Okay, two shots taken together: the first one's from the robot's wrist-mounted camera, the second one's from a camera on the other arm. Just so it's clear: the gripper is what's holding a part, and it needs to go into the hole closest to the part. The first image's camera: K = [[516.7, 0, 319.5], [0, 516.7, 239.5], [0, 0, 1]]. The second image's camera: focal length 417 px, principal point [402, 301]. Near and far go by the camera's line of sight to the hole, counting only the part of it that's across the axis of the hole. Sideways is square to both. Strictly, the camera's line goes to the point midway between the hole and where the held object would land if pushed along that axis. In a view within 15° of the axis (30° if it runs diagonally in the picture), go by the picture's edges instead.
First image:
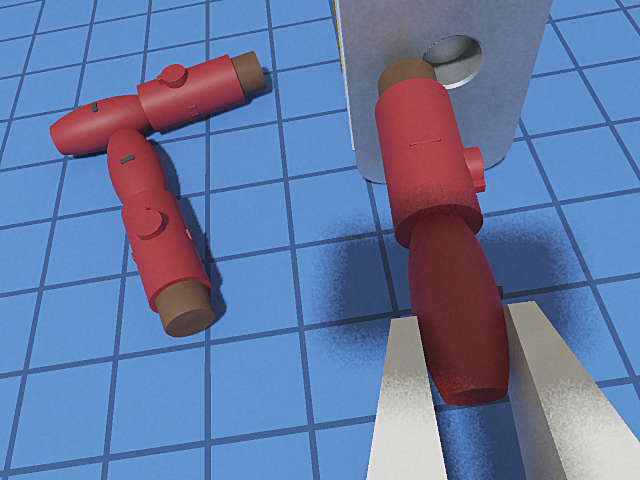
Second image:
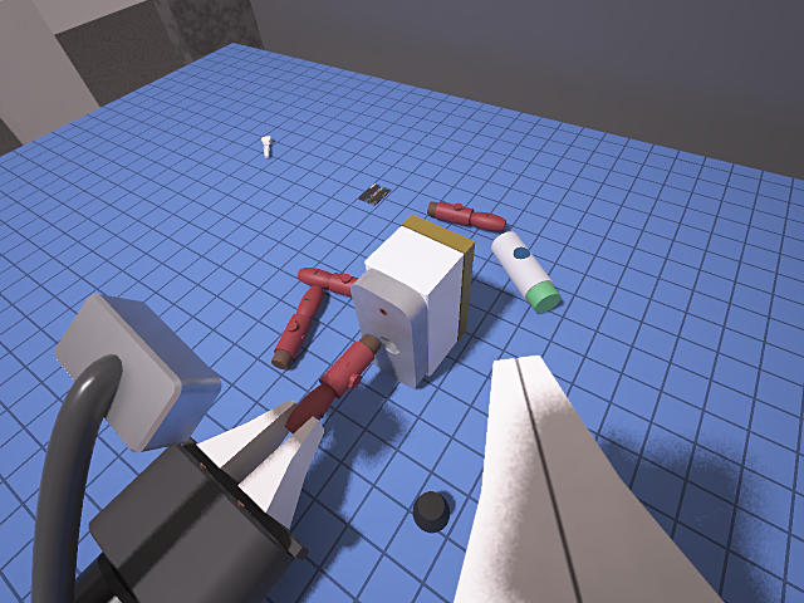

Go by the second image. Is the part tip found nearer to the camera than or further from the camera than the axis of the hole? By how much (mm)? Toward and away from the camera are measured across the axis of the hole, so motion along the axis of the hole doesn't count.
further, 6 mm
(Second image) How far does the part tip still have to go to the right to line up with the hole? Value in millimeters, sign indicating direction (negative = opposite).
+11
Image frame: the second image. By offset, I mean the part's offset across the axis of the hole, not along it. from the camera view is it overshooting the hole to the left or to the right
to the left
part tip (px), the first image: [406, 80]
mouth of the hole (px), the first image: [451, 63]
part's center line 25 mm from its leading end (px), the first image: [422, 154]
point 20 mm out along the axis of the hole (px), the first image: [468, 119]
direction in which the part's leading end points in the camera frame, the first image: [-0.06, -0.85, 0.52]
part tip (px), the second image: [373, 340]
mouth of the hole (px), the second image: [388, 345]
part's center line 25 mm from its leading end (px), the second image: [350, 366]
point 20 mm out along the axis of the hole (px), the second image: [371, 366]
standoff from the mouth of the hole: 3 mm
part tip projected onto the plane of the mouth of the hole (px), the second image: [375, 338]
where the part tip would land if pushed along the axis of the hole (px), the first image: [404, 73]
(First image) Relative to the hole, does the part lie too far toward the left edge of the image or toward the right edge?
It lies too far toward the left edge.
